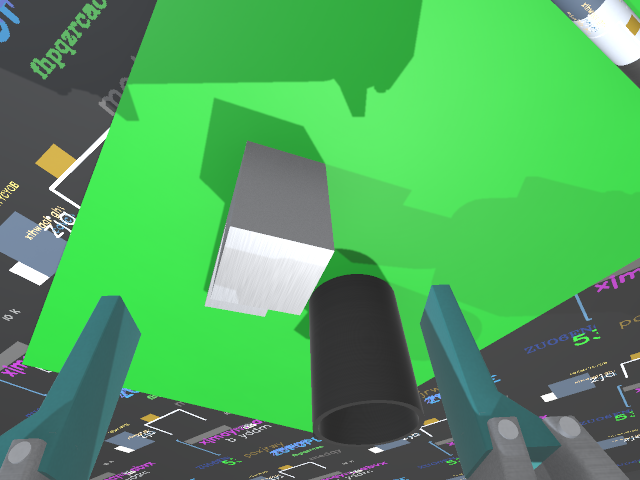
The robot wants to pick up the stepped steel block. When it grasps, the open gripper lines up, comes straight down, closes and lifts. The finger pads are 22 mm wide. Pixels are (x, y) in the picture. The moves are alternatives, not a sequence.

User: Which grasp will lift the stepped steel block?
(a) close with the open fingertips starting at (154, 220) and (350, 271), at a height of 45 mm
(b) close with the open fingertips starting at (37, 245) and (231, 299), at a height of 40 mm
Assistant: (a)
